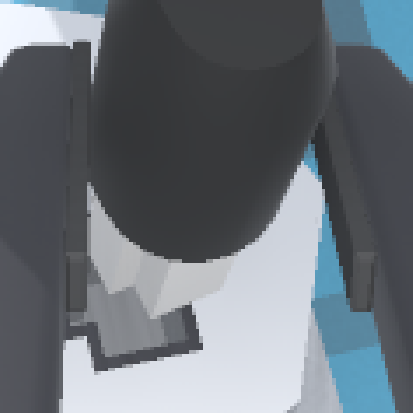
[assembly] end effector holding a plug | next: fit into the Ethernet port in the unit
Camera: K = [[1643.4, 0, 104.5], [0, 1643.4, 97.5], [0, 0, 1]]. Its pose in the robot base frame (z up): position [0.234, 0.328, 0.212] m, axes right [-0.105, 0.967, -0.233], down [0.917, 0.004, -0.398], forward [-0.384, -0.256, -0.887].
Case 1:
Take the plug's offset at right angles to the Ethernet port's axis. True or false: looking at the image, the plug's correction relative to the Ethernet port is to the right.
False
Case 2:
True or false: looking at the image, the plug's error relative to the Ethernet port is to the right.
True
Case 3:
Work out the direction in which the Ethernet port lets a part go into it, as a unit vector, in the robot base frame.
[0.08, -0.23, -0.97]
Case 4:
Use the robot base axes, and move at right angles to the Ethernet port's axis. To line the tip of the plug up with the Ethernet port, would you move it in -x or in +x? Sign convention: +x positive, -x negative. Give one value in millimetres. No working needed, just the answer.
1.9
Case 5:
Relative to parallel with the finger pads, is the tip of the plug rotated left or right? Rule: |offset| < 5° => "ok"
Left
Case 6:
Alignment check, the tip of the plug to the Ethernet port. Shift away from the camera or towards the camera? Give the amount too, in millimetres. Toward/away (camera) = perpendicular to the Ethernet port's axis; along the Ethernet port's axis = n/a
1.8 mm towards
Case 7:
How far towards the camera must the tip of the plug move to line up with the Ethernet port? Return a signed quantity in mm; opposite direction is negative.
1.8
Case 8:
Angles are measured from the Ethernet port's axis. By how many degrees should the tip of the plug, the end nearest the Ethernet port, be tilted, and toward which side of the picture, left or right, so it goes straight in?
6° to the right
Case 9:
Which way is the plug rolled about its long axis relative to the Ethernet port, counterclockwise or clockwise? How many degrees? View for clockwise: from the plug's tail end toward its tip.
13° counterclockwise
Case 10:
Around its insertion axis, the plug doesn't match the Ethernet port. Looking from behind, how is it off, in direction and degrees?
Counter-clockwise by 13°
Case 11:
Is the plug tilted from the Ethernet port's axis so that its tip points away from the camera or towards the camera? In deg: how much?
2° towards
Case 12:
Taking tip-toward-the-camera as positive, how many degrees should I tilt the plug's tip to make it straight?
-2 degrees
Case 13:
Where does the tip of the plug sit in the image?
(154, 246)
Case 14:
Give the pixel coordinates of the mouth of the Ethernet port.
(130, 282)
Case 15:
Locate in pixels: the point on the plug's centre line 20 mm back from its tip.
(190, 136)
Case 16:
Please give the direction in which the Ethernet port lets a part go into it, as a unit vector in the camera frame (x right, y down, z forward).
[0.00, 0.46, 0.89]
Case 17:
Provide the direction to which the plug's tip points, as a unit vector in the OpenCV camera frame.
[-0.11, 0.48, 0.87]
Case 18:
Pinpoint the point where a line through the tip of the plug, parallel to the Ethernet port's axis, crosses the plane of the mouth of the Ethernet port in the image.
(153, 264)
